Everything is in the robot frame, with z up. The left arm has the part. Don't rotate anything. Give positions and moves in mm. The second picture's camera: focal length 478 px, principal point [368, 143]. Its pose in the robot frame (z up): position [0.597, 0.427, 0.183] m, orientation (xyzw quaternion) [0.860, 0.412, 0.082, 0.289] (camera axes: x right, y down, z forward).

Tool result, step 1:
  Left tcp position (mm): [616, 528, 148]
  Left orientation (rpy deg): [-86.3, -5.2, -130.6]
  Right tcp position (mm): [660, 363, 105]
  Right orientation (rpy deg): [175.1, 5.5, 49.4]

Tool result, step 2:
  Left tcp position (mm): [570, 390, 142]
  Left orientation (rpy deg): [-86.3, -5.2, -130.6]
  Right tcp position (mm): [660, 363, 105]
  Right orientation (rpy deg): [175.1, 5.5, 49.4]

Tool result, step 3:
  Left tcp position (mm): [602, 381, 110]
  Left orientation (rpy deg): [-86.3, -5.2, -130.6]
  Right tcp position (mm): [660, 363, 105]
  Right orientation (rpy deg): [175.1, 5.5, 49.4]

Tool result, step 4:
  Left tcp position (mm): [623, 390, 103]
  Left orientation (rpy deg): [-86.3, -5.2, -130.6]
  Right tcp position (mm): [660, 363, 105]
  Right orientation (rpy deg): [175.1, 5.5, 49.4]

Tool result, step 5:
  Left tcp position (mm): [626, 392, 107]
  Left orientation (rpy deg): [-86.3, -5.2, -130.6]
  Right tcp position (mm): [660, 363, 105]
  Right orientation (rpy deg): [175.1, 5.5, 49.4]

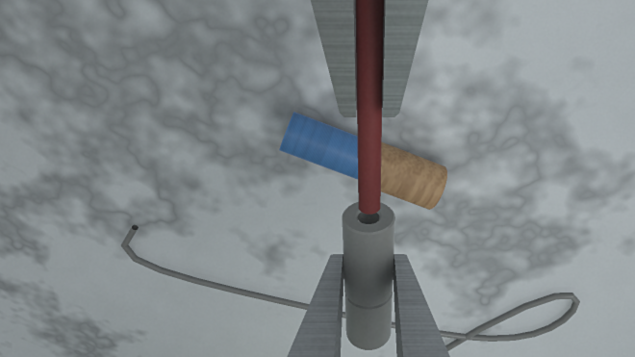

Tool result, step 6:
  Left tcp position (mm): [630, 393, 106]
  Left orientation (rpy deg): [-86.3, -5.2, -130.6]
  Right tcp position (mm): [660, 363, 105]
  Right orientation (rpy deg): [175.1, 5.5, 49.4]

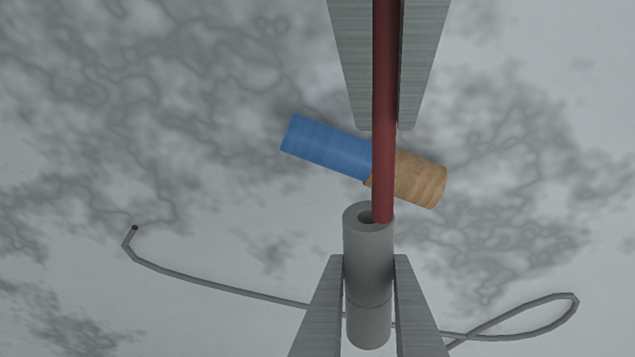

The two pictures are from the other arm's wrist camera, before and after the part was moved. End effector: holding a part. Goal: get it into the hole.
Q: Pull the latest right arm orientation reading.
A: [175.1, 5.5, 49.4]
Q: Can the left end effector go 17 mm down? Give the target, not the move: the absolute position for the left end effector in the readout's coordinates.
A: [630, 393, 89]
